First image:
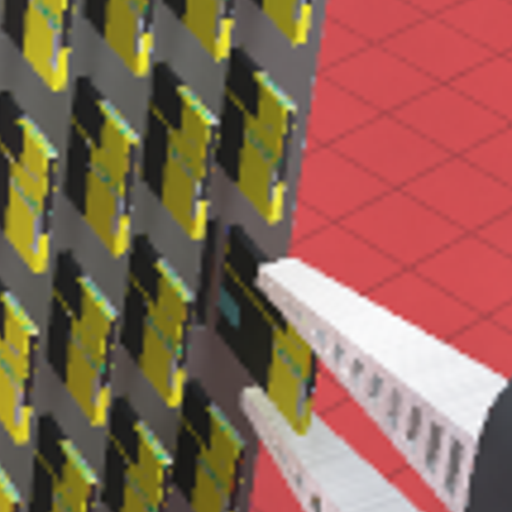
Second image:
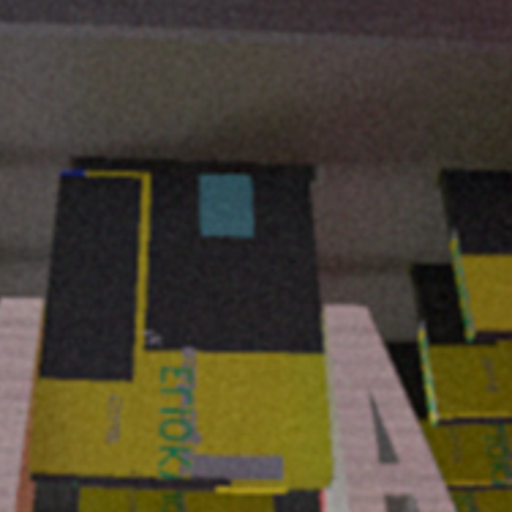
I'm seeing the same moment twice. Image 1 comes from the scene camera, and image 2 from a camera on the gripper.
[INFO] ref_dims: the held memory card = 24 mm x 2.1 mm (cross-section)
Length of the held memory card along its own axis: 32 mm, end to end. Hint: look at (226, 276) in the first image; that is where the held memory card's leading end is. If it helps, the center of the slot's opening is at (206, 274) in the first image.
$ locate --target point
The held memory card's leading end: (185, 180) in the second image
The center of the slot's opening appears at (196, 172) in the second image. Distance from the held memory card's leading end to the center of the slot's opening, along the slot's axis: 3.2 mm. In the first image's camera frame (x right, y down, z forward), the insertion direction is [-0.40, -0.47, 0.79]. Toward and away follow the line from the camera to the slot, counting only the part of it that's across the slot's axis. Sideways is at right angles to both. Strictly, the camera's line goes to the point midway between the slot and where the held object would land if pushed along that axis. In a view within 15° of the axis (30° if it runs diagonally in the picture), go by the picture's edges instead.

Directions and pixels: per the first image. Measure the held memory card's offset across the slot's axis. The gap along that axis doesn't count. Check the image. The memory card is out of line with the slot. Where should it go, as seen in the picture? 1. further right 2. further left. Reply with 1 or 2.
2
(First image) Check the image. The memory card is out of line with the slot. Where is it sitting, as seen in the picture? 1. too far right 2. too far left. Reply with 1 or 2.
1
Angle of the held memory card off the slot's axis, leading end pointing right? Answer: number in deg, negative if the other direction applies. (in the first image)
+1
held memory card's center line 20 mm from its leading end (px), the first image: (278, 341)
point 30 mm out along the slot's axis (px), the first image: (287, 372)
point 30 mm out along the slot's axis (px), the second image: (195, 437)
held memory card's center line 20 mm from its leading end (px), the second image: (182, 355)
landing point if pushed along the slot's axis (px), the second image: (185, 156)
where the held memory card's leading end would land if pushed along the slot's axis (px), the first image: (218, 267)
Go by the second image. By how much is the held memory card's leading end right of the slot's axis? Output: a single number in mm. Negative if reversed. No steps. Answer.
-1.1
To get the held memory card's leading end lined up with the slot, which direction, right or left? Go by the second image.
right
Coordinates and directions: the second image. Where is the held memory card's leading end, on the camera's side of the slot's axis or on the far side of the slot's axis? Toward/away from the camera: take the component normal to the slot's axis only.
camera's side
